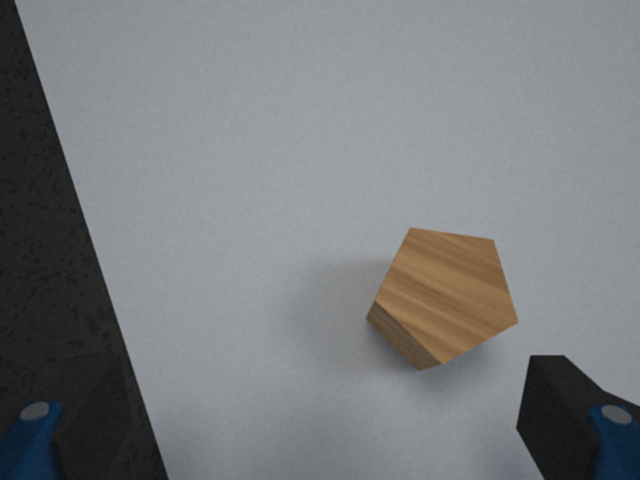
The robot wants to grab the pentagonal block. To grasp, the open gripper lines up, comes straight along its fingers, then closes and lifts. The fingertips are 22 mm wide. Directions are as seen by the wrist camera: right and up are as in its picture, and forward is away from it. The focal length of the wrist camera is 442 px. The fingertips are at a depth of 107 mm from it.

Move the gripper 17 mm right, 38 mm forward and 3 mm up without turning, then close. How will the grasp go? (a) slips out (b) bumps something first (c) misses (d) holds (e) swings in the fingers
d

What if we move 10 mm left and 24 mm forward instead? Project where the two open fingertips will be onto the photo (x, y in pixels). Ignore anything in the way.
[129, 363] and [451, 365]

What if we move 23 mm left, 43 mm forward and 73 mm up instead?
[113, 134] and [395, 134]

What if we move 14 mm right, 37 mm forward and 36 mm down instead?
[220, 461] and [515, 464]

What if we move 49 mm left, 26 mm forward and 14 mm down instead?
[0, 410] and [318, 412]
